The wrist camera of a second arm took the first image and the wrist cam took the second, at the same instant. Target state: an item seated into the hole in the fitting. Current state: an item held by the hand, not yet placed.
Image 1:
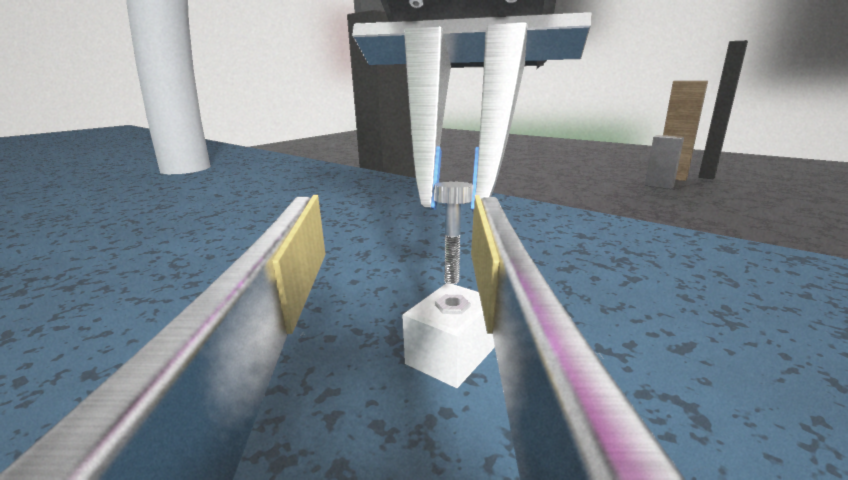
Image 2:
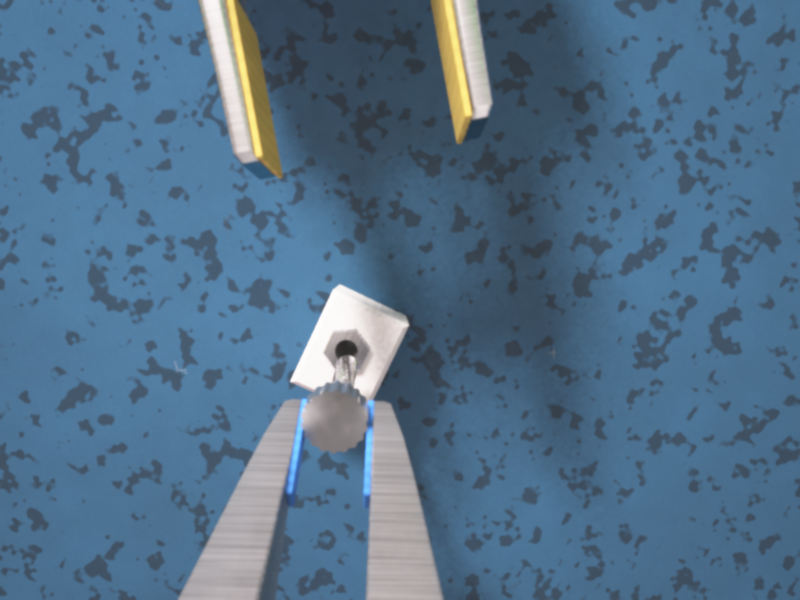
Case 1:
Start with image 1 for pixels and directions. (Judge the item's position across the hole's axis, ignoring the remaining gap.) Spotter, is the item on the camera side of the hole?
No
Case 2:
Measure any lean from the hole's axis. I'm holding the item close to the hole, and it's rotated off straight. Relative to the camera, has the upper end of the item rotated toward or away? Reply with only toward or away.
away
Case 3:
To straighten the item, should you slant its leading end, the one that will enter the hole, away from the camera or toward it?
away
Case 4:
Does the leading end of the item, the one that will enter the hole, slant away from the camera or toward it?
toward
